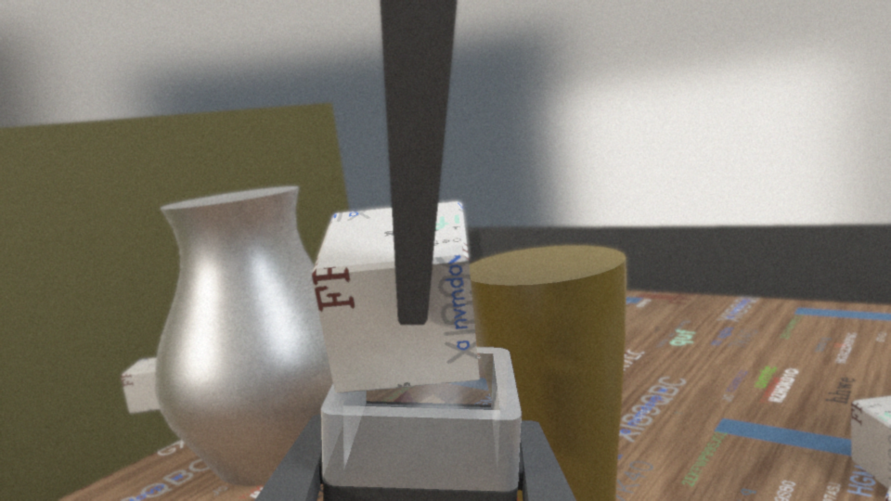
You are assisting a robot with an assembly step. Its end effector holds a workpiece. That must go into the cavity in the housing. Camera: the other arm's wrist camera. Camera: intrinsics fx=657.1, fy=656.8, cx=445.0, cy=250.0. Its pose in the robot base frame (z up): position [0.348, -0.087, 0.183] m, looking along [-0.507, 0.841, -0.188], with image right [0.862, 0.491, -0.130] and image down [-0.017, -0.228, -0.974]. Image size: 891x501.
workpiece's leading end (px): (409, 349)
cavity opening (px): (425, 376)
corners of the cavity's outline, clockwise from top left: (365, 349), (493, 353), (500, 410), (343, 405)
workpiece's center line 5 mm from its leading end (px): (407, 330)
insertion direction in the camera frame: [-0.02, 0.98, 0.21]
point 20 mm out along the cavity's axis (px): (427, 291)
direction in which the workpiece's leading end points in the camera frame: [0.10, 0.90, 0.42]
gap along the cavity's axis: 5.0 mm
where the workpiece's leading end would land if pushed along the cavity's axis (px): (409, 369)

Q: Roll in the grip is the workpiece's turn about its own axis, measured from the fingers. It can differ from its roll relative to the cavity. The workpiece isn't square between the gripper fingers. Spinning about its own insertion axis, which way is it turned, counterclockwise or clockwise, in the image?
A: clockwise

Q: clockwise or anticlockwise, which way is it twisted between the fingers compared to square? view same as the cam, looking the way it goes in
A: clockwise

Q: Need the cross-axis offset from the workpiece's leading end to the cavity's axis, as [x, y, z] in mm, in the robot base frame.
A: [5.3, -1.6, -0.6]

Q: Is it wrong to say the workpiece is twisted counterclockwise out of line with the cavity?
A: No

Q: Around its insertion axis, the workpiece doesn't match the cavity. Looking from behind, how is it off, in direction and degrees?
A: Counter-clockwise by 2°

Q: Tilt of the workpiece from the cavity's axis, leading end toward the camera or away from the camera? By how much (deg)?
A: away, 13 degrees

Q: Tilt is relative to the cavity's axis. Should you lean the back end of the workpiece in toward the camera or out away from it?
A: away

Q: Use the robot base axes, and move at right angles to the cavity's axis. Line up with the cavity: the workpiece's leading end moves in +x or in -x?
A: +x

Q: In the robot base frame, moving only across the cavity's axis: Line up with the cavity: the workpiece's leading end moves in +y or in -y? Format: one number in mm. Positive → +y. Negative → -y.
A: -1.6

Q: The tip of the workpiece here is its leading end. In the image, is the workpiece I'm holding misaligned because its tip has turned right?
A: Yes

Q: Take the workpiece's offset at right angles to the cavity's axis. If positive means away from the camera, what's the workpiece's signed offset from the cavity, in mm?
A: +4.1 mm

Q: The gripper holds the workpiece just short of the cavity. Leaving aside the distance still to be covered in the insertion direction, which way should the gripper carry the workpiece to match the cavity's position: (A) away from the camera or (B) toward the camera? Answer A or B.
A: B

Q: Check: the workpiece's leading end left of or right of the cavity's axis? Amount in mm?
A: left, 3.7 mm

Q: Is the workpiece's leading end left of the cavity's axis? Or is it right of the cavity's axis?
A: left

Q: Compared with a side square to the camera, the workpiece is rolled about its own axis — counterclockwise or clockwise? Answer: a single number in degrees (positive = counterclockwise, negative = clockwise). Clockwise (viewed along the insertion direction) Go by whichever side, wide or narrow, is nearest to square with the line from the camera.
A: -6
